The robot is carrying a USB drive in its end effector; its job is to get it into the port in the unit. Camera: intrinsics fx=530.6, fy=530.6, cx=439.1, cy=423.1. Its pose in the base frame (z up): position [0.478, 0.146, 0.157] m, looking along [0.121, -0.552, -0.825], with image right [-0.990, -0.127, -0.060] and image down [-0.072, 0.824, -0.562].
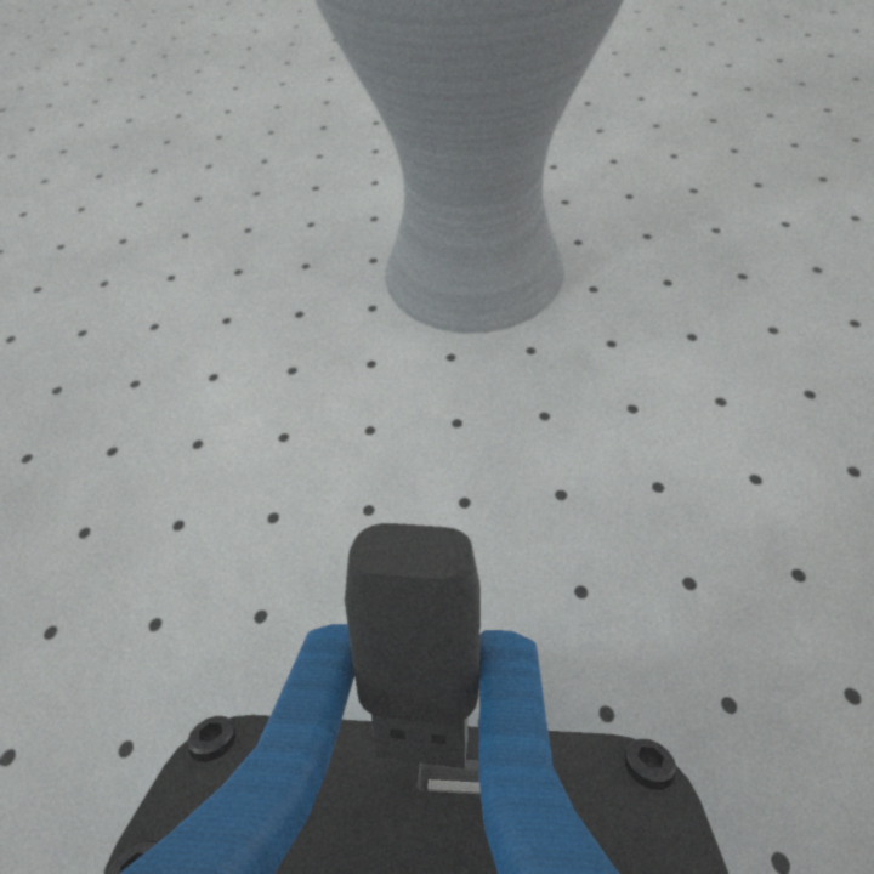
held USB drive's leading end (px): x=422, y=747
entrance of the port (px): x=463, y=775
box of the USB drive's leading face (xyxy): [375, 726, 468, 769]
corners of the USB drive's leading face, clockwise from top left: x=383, y=726, x=468, y=736, x=464, y=769, x=375, y=758
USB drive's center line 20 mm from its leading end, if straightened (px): x=418, y=626
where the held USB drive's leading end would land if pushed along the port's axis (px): x=423, y=772
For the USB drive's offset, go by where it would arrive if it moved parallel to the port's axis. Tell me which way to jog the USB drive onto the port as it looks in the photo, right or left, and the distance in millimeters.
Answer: Right, 5 millimeters
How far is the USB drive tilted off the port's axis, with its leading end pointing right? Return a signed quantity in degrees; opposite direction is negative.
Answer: 1
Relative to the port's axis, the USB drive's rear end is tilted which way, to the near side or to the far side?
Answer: near side
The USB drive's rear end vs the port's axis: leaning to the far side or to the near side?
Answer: near side
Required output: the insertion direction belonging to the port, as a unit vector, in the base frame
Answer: [-0.05, 0.60, -0.80]
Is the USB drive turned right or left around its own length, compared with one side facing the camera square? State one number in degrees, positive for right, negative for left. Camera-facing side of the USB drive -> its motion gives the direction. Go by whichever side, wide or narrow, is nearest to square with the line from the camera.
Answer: -13
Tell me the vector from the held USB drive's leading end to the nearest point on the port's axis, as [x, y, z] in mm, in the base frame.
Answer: [-5.5, -0.4, 0.0]
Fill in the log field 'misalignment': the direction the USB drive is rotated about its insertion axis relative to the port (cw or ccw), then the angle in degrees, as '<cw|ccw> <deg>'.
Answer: cw 4
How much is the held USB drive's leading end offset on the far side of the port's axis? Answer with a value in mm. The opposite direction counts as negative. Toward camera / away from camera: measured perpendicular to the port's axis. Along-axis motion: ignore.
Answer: 1
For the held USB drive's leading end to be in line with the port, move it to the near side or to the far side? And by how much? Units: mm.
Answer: 1 mm to the near side
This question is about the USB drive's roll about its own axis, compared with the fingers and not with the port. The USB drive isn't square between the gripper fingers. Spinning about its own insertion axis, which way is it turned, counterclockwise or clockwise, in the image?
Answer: clockwise
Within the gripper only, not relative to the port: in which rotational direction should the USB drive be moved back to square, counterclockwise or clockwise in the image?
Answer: Counterclockwise
